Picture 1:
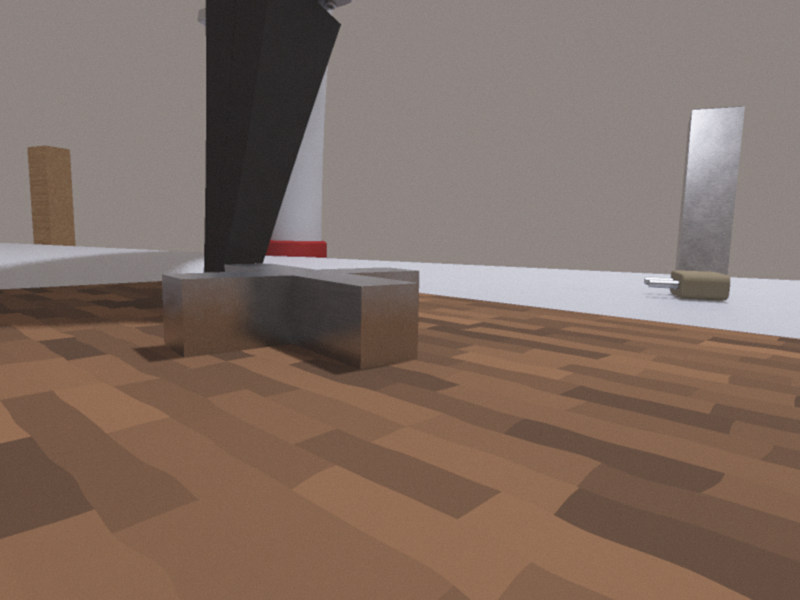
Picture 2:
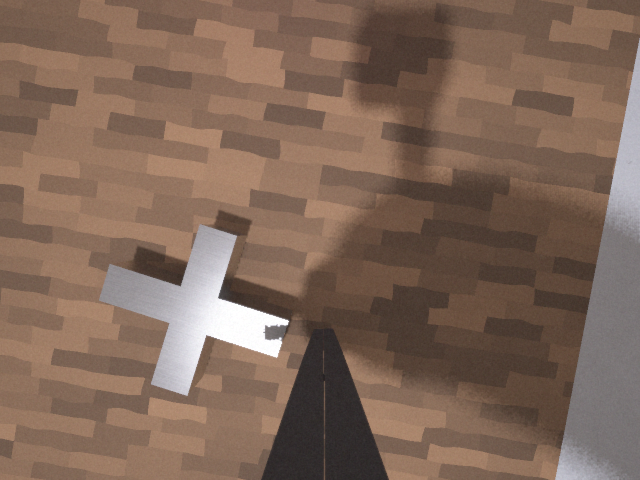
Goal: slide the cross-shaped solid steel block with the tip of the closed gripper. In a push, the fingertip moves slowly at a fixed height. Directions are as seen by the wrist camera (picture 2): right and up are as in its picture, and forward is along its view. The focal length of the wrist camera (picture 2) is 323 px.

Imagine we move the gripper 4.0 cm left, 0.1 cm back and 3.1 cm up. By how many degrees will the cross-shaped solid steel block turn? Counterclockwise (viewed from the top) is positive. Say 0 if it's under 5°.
24
